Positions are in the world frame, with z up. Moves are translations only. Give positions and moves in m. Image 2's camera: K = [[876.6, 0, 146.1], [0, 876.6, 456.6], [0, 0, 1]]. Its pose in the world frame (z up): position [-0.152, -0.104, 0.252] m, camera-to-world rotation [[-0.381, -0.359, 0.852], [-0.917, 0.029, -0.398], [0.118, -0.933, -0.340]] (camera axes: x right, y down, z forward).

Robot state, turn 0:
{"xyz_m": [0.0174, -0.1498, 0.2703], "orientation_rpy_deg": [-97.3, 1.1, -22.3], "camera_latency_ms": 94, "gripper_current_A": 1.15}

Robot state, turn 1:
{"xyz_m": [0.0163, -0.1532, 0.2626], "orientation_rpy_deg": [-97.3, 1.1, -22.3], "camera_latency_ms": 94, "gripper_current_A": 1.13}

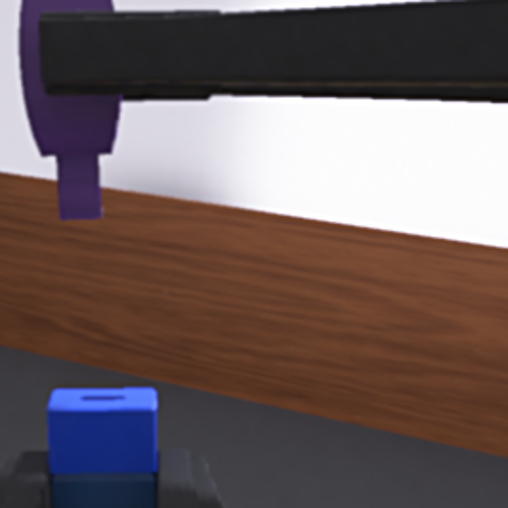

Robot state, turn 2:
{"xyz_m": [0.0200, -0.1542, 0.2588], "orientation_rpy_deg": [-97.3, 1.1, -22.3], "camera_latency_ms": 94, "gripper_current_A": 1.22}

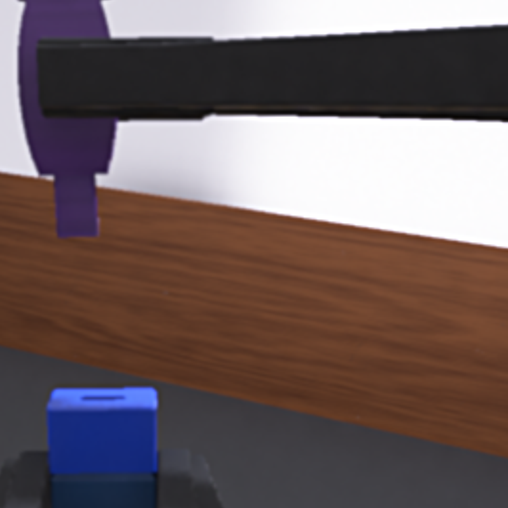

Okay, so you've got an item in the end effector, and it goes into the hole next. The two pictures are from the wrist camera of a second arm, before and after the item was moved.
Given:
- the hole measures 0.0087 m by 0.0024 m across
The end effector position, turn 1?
[0.0163, -0.1532, 0.2626]
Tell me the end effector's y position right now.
-0.1542
